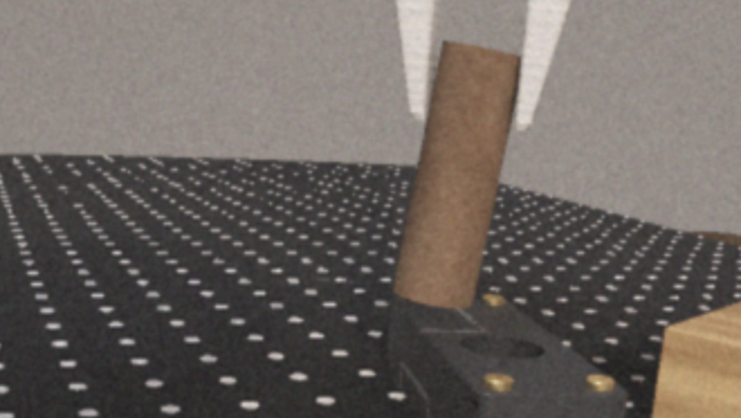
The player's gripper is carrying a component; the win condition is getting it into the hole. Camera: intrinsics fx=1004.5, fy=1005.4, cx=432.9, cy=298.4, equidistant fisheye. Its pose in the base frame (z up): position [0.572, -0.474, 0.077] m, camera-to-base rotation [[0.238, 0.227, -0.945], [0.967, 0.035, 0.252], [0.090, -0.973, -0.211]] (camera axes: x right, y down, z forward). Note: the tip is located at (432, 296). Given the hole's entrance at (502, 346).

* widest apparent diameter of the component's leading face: 81 px
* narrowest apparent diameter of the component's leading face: 17 px
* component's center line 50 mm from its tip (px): (476, 86)
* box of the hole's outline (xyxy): [460, 335, 545, 358]
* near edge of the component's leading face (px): (430, 304)
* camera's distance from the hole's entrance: 22.9 cm
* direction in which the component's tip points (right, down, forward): [-0.20, 0.96, 0.22]
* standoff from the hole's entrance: 8 mm
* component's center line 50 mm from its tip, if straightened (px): (452, 82)
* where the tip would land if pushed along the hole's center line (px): (429, 329)

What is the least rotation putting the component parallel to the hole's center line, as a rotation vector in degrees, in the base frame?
[6, -2, 0]

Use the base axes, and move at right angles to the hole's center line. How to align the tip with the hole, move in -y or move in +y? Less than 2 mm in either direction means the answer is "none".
+y

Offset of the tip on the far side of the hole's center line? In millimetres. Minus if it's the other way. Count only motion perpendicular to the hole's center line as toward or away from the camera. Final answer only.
9

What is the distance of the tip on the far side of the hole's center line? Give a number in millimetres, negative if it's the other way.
9

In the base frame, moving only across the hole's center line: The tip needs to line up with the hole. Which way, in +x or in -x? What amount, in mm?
+x, 14 mm

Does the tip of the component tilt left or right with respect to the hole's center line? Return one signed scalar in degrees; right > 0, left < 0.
-6

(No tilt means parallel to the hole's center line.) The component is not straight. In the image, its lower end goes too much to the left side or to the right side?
left

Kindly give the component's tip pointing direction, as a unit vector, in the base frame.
[-0.03, -0.11, -0.99]
